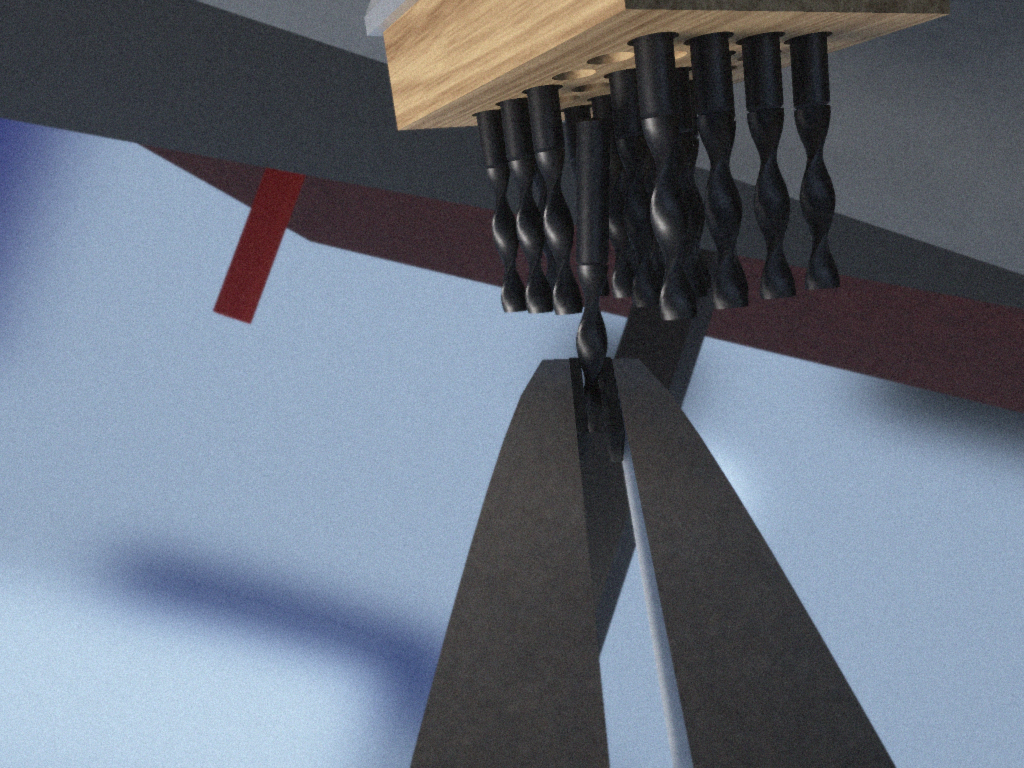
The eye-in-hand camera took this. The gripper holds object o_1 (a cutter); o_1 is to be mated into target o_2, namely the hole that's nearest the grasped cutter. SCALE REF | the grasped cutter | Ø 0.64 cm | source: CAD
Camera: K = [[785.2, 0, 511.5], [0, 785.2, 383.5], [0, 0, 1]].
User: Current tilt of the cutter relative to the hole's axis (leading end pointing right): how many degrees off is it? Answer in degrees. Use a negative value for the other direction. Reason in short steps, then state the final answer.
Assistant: Leading end at x=593, y=119
50 mm back along its center line: x=591, y=377
If it were straight, that would be at x=621, y=375
The difference has a component of 29.6 px left
At about 4.97 px/mm, that's 29.6 / 4.97 = 6.0 mm
Its rear end leans asin(6.0 / 50) = 7° that way, so its leading end points right
Answer: 7
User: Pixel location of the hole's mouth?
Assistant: x=574, y=74
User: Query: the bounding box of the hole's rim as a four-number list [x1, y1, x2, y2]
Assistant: [552, 69, 596, 80]
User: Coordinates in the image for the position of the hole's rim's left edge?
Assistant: x=551, y=78
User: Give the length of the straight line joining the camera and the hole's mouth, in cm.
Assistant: 16.0 cm
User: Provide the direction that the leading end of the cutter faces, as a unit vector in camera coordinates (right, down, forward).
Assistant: [-0.01, -0.98, -0.18]
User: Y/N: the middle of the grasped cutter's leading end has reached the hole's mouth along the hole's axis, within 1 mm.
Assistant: No
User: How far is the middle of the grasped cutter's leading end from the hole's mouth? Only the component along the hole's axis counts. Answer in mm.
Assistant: 8.6 mm
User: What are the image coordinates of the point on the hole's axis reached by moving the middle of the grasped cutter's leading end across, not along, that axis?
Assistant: x=579, y=121
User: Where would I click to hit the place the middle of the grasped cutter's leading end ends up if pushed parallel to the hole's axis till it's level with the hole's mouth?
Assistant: x=588, y=72
